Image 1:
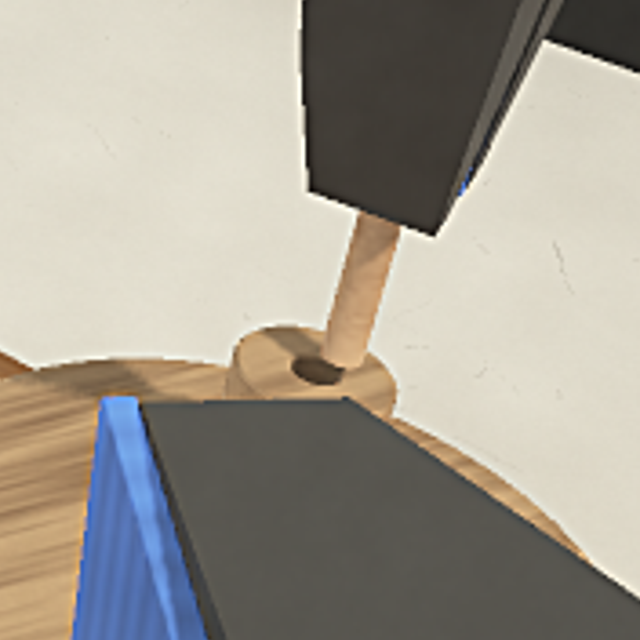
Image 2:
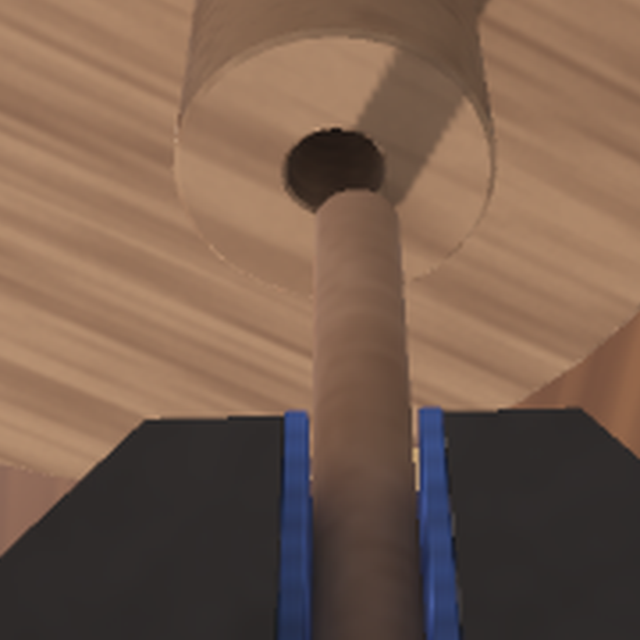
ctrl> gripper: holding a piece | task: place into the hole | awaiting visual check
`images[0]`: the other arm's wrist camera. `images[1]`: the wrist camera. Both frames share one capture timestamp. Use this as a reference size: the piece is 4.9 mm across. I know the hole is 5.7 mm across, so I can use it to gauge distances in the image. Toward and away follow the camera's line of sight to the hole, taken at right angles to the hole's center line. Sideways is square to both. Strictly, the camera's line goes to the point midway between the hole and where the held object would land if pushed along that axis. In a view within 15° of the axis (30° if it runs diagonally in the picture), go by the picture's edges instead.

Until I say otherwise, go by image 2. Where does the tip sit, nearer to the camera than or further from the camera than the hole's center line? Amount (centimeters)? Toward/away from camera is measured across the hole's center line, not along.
Further, 0.21 cm
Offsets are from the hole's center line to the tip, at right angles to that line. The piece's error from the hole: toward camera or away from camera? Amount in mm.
Away from camera, 2.1 mm.
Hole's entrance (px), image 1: [315, 369]
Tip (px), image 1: [341, 356]
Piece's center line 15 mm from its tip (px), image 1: [373, 244]
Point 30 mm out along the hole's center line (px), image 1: [379, 143]
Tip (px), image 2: [356, 224]
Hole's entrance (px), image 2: [335, 173]
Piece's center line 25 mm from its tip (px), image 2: [366, 547]
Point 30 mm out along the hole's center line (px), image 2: [337, 560]
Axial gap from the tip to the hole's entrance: 0.22 cm
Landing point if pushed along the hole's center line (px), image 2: [356, 202]
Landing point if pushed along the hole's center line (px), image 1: [336, 372]
